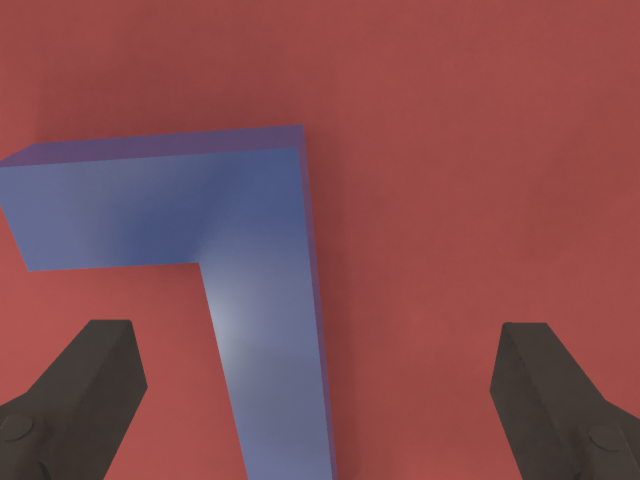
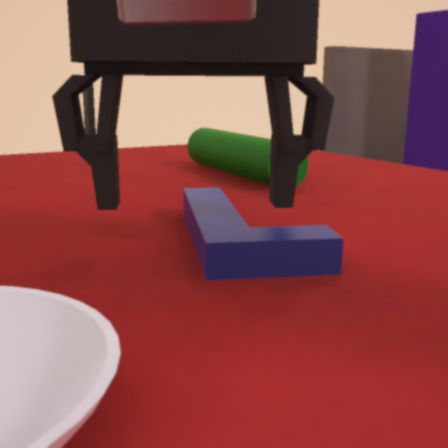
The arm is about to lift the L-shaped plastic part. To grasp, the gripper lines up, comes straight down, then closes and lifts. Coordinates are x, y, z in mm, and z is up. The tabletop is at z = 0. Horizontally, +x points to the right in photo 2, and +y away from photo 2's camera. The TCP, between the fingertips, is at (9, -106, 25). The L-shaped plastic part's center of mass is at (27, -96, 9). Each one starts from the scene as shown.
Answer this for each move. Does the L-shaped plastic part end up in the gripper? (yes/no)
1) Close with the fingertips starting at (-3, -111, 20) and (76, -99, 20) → no
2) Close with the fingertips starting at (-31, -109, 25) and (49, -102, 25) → no
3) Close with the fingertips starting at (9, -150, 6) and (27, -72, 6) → no
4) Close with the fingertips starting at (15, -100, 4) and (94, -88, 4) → no
